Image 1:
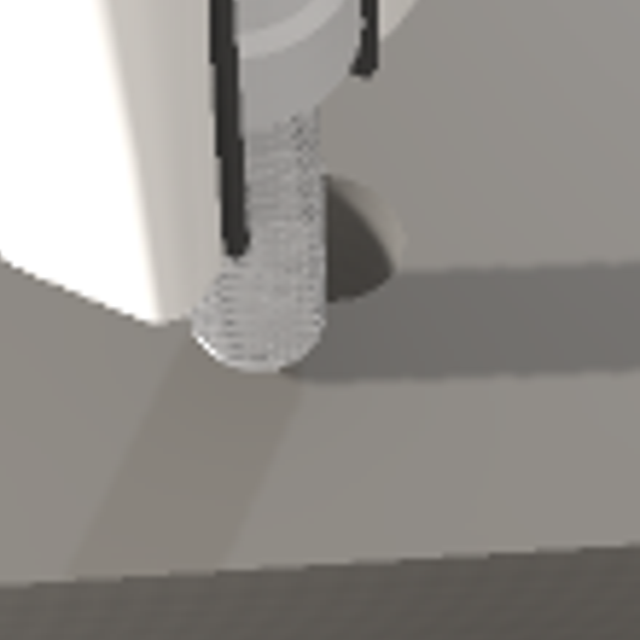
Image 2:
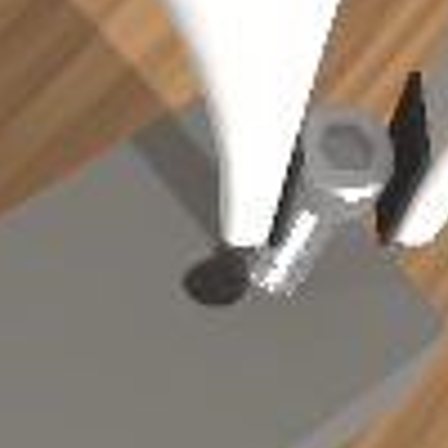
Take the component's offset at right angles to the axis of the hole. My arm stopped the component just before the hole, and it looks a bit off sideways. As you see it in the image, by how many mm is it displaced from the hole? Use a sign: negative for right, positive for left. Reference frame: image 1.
+3.4 mm

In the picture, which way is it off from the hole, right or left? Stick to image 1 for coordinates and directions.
left

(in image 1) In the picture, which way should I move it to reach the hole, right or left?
right

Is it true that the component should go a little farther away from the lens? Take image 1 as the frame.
Yes

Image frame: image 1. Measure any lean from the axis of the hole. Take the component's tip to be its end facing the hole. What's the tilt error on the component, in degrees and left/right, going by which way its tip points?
5° right

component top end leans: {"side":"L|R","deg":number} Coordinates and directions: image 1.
{"side":"L","deg":5}

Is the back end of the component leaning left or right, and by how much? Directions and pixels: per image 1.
Left, 5°

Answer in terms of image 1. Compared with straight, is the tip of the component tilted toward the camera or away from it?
The tip is tilted 6° away from the camera.
